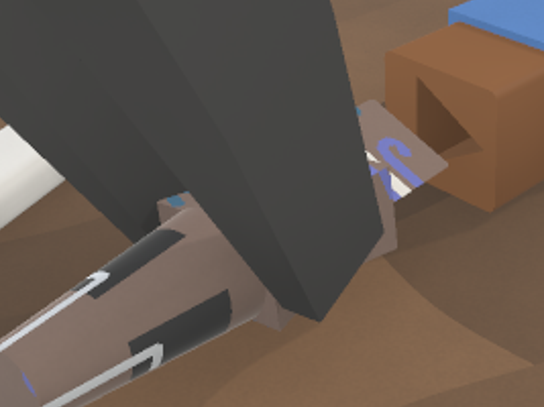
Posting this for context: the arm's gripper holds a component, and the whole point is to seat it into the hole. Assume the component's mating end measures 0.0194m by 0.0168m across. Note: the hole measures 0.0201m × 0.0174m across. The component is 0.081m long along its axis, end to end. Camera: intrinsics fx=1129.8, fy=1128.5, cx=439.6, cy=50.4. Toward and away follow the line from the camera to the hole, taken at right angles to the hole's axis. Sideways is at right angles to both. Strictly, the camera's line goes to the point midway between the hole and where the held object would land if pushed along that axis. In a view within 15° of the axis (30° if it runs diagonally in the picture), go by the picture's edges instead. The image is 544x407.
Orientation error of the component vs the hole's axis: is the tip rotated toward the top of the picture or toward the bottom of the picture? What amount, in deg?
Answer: Up, 3 degrees
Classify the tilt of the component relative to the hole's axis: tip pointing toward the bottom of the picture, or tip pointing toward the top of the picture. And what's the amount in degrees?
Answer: Up, 3 degrees
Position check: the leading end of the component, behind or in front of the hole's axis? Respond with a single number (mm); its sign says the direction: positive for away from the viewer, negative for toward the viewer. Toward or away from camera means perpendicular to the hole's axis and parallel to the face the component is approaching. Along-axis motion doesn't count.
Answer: -3.3
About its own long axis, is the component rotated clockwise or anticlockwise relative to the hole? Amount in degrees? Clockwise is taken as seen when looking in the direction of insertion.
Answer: Anticlockwise, 6 degrees
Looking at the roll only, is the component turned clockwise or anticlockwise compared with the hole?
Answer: Anticlockwise
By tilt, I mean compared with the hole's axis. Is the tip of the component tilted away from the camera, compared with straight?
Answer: Yes
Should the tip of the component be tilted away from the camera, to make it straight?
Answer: No
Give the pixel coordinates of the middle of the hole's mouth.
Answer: [438, 130]
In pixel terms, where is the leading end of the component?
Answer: [402, 151]
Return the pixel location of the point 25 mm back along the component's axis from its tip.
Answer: [308, 208]
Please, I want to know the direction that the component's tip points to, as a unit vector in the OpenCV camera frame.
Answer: [0.60, -0.31, 0.74]
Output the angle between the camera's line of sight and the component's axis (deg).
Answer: 47 degrees
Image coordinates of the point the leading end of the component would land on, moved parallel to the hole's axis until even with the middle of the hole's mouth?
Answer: [449, 127]
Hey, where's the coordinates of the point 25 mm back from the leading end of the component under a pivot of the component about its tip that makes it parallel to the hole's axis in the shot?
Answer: [297, 205]
